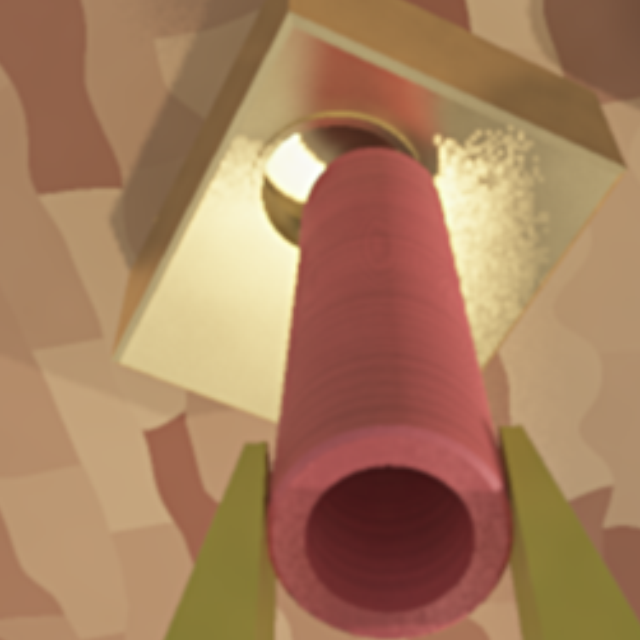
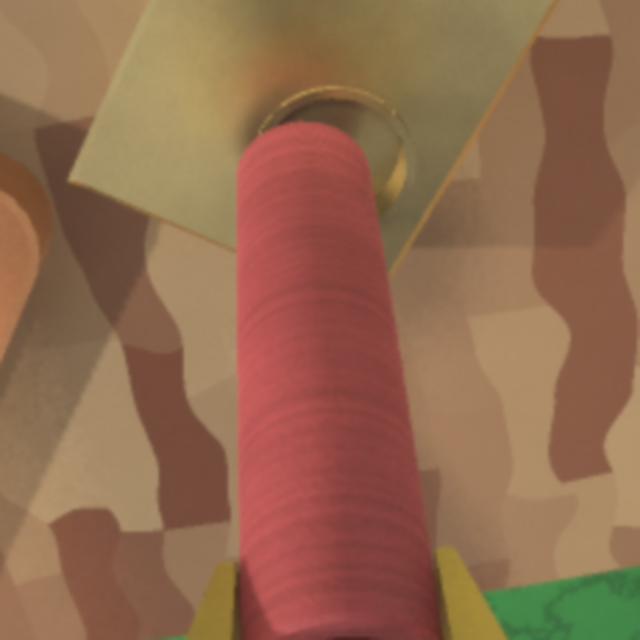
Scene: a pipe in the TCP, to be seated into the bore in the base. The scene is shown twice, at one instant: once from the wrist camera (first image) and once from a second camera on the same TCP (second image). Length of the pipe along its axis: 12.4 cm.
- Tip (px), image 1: (373, 216)
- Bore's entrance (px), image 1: (337, 194)
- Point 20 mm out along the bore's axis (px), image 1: (339, 244)
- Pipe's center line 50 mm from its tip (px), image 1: (377, 306)
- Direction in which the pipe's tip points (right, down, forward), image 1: [0.03, -0.35, 0.94]
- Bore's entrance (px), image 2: (334, 166)
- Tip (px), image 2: (303, 178)
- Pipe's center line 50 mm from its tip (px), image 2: (316, 328)
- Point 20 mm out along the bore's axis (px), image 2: (338, 199)
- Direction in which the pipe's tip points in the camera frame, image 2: [-0.03, -0.73, 0.69]
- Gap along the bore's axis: 8.7 mm
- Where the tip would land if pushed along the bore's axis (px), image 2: (302, 164)
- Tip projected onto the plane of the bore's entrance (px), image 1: (371, 195)

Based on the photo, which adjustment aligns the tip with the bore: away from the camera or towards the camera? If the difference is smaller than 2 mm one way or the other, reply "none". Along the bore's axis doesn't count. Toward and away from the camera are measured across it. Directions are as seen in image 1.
none

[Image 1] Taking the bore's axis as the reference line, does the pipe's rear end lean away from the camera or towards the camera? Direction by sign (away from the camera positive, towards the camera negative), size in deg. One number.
-13

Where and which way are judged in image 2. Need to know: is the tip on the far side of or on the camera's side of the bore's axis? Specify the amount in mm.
Camera's side, 1.2 mm

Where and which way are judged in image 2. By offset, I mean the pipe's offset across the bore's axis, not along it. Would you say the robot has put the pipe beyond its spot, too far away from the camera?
No
